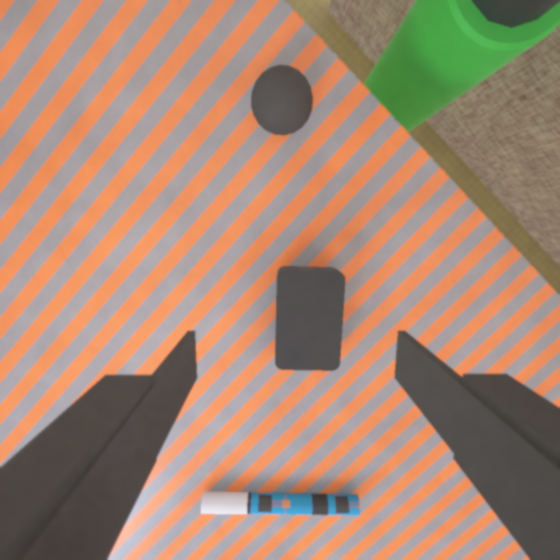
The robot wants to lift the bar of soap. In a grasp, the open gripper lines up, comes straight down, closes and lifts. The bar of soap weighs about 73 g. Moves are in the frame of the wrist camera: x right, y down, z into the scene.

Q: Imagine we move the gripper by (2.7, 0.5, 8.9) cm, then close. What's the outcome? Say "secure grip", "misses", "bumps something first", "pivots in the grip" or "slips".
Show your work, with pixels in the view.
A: Open fingertips: (265, 331) and (387, 331)
Their height above the table: 2.9 cm
Way in: clear.
Between the pads: nothing. They close 0.6 cm short of it.
Answer: misses

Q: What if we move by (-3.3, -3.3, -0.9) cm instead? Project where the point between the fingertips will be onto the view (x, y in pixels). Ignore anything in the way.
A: (221, 281)

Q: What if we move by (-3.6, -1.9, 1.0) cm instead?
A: (221, 310)

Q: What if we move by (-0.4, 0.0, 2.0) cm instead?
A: (286, 344)

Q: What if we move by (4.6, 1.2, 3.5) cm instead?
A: (374, 359)

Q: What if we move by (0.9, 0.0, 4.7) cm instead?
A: (307, 335)

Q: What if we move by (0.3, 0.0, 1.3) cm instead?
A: (300, 347)

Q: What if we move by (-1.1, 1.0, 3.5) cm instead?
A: (273, 356)

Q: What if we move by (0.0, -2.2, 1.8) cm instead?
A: (294, 303)
